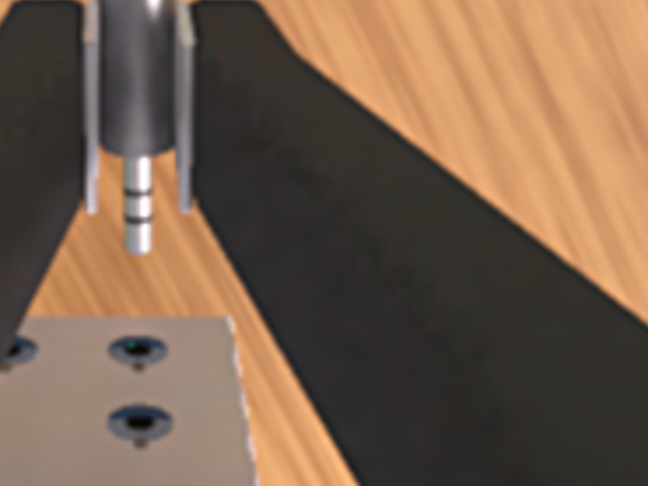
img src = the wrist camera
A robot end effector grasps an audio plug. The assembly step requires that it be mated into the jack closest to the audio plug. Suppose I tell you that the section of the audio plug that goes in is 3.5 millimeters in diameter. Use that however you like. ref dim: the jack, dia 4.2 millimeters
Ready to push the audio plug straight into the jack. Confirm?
Yes. It's lined up and straight, so push it straight in.
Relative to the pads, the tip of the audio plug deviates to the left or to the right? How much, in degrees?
Right, 1°
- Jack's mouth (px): (140,422)
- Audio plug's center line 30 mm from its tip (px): (135,18)
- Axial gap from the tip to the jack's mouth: 24 mm
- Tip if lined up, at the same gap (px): (140,250)
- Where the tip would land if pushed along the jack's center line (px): (137,422)
